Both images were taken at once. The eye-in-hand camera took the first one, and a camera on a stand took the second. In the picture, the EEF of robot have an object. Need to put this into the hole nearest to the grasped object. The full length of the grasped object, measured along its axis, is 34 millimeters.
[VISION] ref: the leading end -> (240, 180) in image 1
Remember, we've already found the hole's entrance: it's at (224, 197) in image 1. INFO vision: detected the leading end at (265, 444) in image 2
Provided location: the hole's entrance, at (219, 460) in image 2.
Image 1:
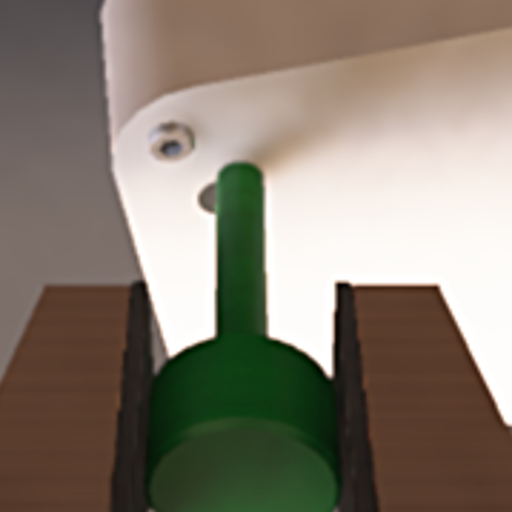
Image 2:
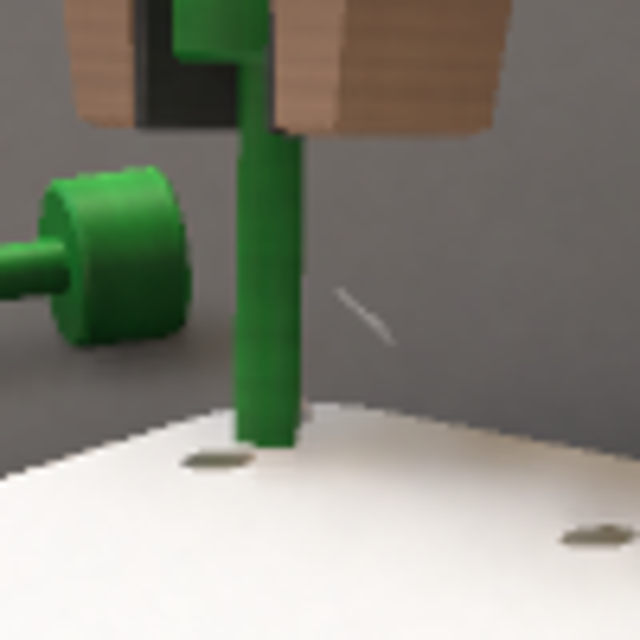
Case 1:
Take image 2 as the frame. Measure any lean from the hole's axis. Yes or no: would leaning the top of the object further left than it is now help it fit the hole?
yes
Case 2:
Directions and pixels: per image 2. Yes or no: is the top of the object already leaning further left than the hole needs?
no
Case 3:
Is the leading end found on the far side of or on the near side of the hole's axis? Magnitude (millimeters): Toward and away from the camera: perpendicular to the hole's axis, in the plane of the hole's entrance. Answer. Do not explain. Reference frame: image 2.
1 mm to the far side
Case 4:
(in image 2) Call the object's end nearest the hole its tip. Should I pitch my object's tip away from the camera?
Yes.
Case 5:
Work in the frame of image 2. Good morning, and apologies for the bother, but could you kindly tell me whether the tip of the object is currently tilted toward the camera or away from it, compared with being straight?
Toward
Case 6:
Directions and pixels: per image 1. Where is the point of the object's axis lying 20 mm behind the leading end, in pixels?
(241, 345)
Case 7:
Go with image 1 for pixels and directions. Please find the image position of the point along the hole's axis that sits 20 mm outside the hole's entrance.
(254, 391)
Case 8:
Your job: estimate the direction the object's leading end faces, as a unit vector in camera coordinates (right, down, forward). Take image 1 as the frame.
[0.03, -0.55, 0.83]
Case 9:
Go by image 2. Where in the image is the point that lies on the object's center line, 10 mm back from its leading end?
(268, 291)
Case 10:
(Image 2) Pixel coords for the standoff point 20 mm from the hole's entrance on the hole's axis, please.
(198, 161)
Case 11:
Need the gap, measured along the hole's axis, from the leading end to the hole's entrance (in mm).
1
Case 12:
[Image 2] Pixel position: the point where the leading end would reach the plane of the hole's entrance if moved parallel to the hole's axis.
(266, 454)
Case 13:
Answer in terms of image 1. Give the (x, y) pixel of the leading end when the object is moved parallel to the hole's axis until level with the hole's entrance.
(239, 175)
